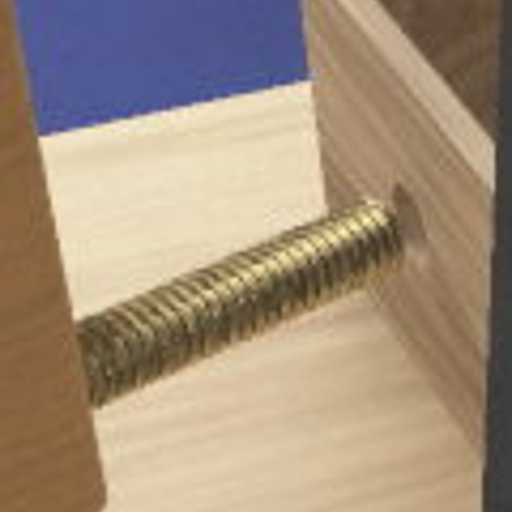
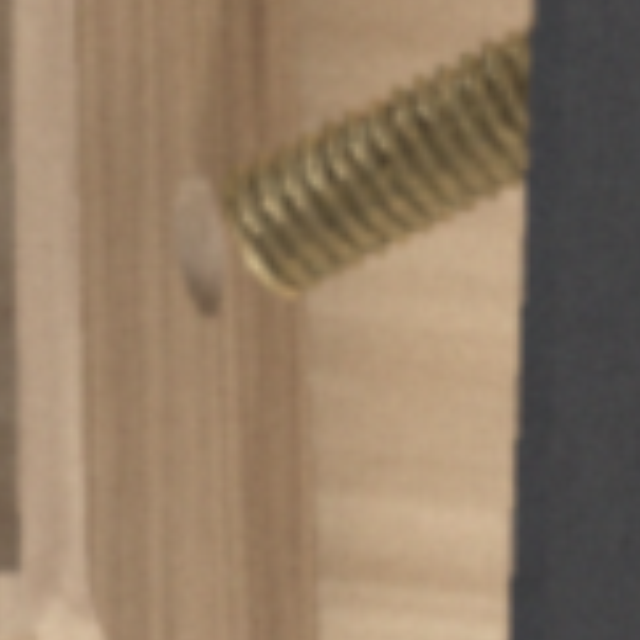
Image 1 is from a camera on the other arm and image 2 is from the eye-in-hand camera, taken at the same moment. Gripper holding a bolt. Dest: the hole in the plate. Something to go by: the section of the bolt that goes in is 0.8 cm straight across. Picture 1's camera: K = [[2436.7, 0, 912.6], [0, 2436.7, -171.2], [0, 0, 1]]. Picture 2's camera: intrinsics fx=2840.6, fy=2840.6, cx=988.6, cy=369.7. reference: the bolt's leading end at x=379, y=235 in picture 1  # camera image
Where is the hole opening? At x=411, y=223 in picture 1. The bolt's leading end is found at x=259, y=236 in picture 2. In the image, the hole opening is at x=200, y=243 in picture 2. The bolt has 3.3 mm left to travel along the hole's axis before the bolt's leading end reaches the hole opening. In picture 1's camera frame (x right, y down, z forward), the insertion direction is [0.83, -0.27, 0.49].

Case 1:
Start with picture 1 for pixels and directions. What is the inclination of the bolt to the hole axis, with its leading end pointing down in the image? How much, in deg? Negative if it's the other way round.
-3
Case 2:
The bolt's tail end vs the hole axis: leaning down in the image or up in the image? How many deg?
Down, 3 degrees
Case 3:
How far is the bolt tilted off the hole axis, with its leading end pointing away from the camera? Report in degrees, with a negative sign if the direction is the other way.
21
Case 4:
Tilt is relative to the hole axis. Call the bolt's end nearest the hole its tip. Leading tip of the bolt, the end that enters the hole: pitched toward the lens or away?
Away
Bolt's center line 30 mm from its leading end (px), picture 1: x=114, y=353
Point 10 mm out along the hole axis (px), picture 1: x=313, y=260
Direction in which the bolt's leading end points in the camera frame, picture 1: [0.60, -0.21, 0.77]
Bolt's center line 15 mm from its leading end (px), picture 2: x=495, y=118
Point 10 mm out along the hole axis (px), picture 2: x=380, y=226
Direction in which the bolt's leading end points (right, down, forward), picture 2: [-0.89, 0.42, 0.17]
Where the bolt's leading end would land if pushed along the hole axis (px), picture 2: x=199, y=241
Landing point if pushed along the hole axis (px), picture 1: x=411, y=223
